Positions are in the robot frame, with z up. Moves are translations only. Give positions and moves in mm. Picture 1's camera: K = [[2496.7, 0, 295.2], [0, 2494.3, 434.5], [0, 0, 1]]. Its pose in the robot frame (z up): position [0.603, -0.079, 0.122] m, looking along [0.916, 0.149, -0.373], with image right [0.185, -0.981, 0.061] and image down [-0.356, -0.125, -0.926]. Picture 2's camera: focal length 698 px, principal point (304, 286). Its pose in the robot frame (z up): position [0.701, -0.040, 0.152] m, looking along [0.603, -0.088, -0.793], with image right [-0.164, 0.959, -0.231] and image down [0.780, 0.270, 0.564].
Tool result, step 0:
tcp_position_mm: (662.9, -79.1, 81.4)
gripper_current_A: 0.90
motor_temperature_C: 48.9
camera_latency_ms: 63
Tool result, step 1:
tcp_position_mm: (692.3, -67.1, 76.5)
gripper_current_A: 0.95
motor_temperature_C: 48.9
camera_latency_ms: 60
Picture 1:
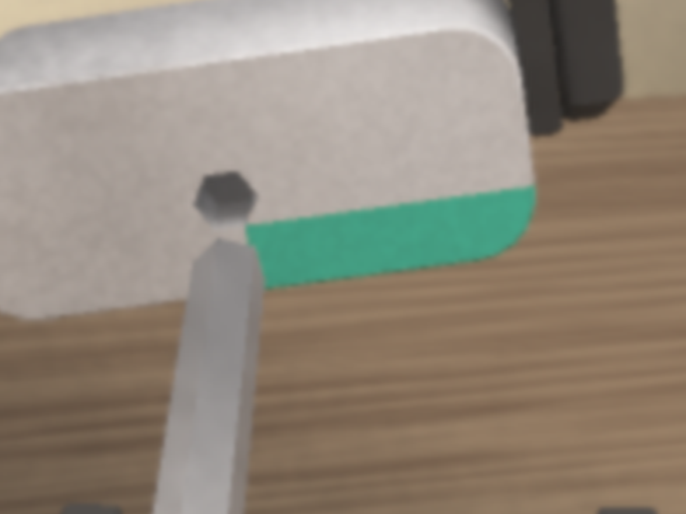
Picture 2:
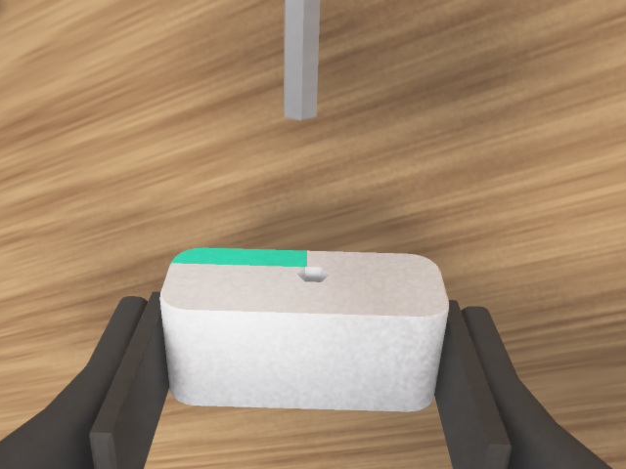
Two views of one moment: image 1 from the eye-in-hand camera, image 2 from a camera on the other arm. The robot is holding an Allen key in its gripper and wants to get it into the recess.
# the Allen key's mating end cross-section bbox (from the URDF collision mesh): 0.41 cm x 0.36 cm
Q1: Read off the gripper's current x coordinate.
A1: 692.3

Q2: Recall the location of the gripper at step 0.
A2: (662.9, -79.1, 81.4)

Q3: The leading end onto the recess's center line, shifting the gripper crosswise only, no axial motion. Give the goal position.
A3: (692.3, -65.7, 72.4)
